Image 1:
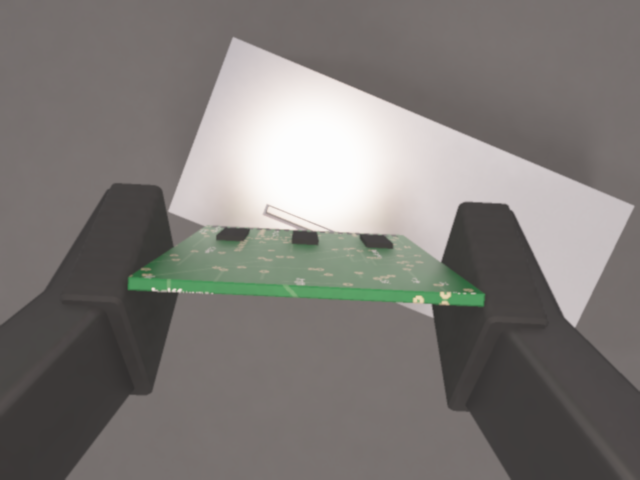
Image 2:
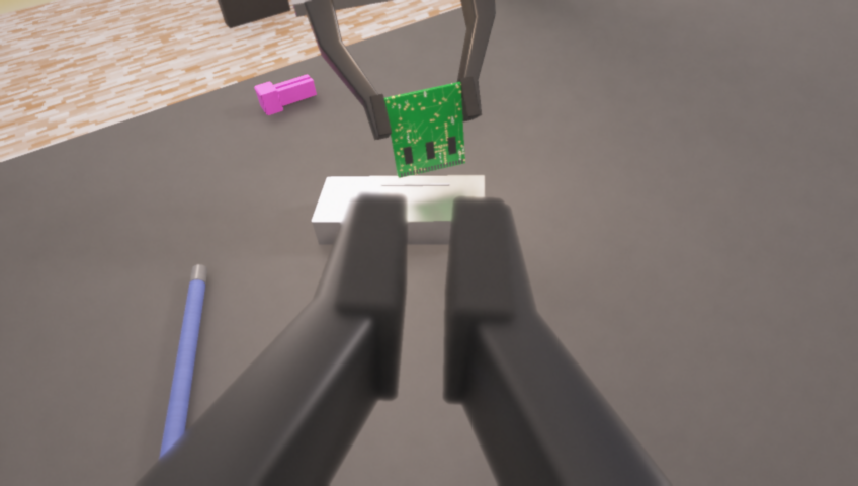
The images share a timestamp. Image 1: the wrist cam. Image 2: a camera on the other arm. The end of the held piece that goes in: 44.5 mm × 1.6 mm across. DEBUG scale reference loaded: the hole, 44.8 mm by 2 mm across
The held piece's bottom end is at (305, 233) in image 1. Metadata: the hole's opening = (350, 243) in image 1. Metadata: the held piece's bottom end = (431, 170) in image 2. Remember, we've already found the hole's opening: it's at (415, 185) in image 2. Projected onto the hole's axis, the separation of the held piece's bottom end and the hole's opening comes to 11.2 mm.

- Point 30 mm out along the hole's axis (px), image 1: (361, 266)
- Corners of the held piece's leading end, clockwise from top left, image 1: (208, 225), (401, 234), (400, 241), (208, 232)
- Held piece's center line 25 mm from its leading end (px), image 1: (306, 251)
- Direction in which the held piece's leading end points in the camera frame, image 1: [-0.02, -0.14, 0.99]
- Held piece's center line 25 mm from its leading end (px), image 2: (428, 137)
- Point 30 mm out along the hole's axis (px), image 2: (410, 146)
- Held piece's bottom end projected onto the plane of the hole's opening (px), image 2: (433, 184)
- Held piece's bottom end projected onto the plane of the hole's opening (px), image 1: (305, 227)
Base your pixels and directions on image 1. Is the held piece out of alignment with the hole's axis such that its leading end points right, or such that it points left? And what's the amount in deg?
1.0° left
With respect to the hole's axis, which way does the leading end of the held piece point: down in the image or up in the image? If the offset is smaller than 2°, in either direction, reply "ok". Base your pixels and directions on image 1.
ok
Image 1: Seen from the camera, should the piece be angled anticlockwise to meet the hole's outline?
No
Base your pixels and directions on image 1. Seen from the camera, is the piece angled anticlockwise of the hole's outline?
Yes
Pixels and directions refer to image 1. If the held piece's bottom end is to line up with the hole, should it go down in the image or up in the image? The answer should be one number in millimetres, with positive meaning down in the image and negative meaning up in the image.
4.0
